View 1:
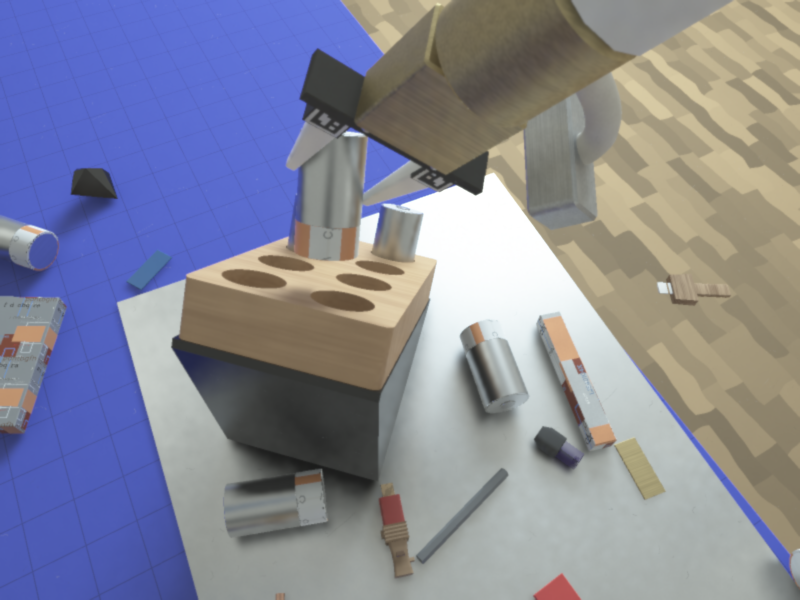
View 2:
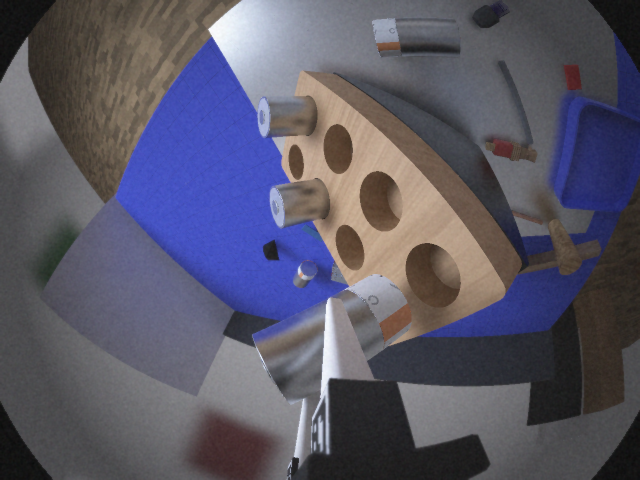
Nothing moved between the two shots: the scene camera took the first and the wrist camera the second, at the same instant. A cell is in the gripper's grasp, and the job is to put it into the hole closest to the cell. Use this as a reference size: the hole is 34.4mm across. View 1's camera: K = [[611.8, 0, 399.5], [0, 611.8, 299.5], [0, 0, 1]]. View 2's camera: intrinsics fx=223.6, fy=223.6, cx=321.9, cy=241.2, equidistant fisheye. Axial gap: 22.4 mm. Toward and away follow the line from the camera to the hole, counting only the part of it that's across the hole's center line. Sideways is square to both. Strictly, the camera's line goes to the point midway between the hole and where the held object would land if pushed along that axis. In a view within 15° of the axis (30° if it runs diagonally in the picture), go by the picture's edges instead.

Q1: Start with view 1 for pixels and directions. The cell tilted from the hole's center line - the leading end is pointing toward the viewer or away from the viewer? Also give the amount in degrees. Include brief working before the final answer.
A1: If it were straight, the cell would be seen about 78° from end-on
It's seen about 76° from end-on
Its tail end leans 78 - 76 = 2° toward the viewer, so its leading end points away from the viewer
Final answer: 2° away

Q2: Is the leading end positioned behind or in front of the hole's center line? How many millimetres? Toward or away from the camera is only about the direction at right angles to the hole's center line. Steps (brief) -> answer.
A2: View 1: leading end at (326, 253), hole at (343, 300)
View 2: leading end at (387, 304), hole at (431, 276)
Let g be the gap along the axis, d the offset away from view 1's camera, and s the offset to the right in view 1
s ≈ -12.9 mm
In view 1 it looks 22.4 mm out along the axis: 0.96 g + 0.28 d + 0.01 s = 22.4
In view 2 it looks 0.3 mm across the axis (down is positive): -0.97 d - 0.26 s = 0.3
Solving: g = 22.5 mm, d = 3.1 mm
Final answer: 3.1 mm behind
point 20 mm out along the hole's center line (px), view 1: (349, 263)
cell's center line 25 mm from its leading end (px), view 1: (329, 205)
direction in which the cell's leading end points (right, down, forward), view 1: [-0.10, 0.95, 0.30]
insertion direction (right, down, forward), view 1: [-0.20, 0.94, 0.26]
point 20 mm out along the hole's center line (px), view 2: (405, 292)
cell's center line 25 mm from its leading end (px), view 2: (344, 331)
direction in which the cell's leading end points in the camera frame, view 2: [0.85, -0.35, 0.39]
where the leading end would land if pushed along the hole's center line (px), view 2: (415, 287)
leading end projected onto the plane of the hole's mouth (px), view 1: (318, 294)
